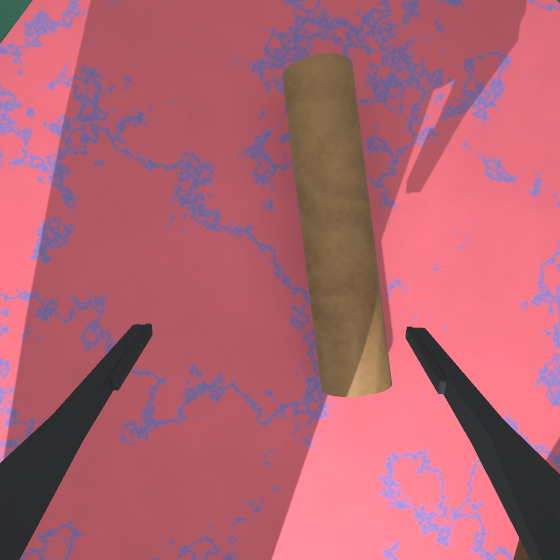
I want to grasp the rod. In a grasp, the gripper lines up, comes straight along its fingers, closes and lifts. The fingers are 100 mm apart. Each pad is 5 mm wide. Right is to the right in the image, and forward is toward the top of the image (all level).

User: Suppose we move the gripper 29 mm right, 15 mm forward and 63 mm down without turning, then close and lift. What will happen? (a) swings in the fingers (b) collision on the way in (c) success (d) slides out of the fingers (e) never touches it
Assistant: c

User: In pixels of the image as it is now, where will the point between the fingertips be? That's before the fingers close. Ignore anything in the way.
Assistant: (331, 288)
